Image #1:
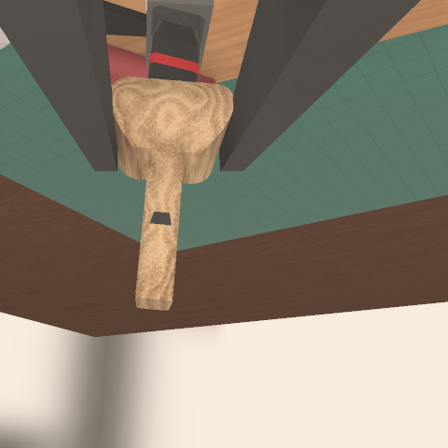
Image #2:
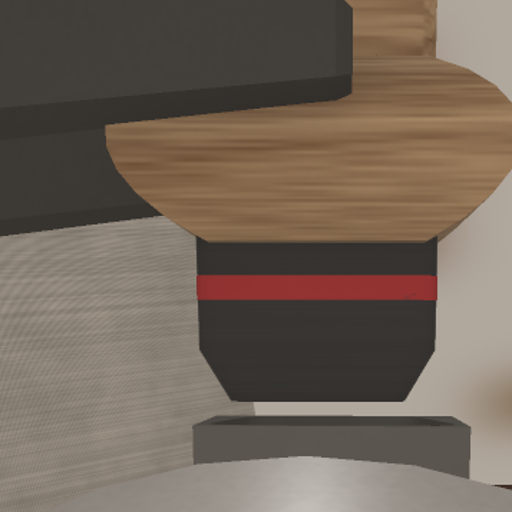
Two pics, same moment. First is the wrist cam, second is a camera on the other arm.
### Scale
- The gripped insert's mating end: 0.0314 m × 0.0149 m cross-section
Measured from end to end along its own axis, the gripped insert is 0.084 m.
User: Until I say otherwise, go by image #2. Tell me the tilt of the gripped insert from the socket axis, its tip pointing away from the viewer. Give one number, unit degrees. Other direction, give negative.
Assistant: 2
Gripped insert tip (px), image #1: [176, 44]
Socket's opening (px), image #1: [176, 39]
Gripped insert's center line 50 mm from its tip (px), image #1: [163, 191]
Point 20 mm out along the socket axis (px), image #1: [172, 95]
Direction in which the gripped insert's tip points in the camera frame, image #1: [0.09, -0.97, 0.21]
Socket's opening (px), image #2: [333, 420]
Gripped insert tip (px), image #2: [318, 398]
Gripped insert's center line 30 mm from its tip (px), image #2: [317, 176]
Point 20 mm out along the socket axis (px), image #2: [333, 276]
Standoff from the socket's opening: 3 mm
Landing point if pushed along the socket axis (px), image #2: [318, 420]
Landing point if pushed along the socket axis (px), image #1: [176, 35]
